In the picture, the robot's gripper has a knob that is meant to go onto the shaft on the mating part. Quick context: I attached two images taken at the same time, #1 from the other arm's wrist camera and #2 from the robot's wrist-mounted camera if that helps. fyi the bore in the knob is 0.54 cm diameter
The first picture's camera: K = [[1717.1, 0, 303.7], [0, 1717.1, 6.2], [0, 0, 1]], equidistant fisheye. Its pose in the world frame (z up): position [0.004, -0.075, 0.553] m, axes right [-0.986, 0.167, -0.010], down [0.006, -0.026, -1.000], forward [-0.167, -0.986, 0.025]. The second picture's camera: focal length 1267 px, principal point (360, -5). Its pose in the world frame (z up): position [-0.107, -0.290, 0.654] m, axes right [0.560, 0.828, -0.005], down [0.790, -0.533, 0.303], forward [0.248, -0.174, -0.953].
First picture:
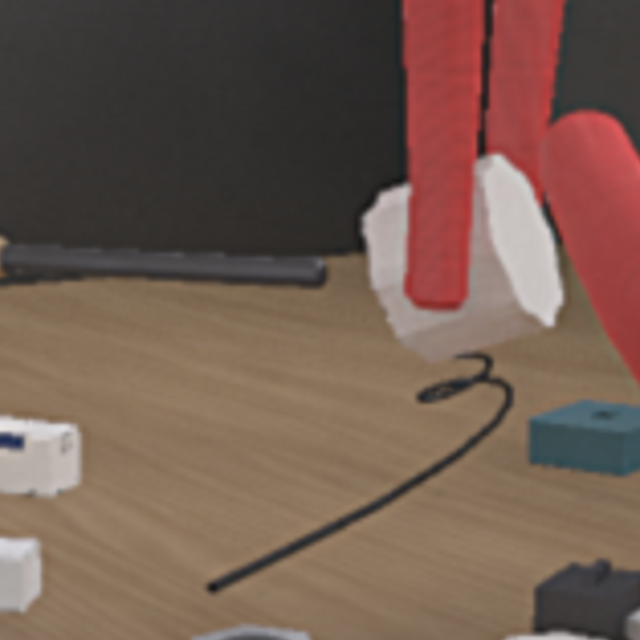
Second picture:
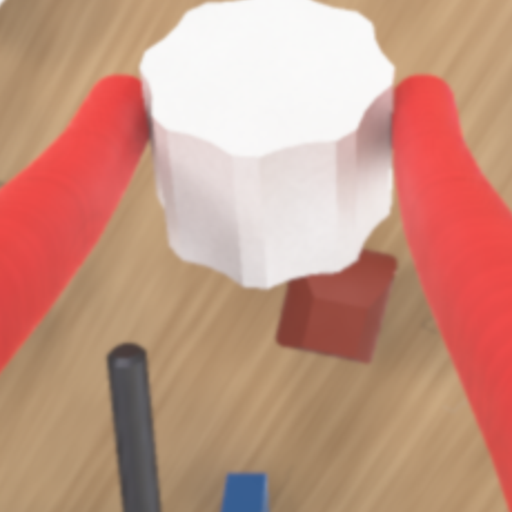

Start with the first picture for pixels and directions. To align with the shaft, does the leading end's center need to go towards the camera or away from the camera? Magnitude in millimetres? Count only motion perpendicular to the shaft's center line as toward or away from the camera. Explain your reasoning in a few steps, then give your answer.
The first picture: leading end at (406, 278), shaft at (324, 274)
The second picture: leading end at (274, 198), shaft at (126, 350)
Let g be the gap along the axis, d the offset away from the first picture's camera, and s the offset downward in the first picture
s ≈ 0.1 mm
In the first picture it looks 13.1 mm out along the axis: 0.93 g + 0.37 d = 13.1
In the second picture it looks 19.2 mm across the axis (right is positive): -0.93 d + 0.37 s = 19.2
Solving: g = 22.3 mm, d = -20.6 mm
=> away, 20.6 mm

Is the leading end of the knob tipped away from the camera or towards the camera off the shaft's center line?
away
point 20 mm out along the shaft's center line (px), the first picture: (433, 279)
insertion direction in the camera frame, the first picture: [-0.92, 0.02, 0.39]
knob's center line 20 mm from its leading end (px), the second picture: (267, 71)
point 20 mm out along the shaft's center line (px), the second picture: (111, 209)
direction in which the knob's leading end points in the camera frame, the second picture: [0.00, 0.80, 0.60]
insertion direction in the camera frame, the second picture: [0.03, 0.95, 0.30]
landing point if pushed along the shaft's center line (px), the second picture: (283, 359)
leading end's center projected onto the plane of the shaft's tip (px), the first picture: (277, 273)

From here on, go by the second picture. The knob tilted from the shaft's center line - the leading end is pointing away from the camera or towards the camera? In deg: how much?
away, 19°

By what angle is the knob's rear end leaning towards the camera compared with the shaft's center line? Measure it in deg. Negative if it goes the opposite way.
+19
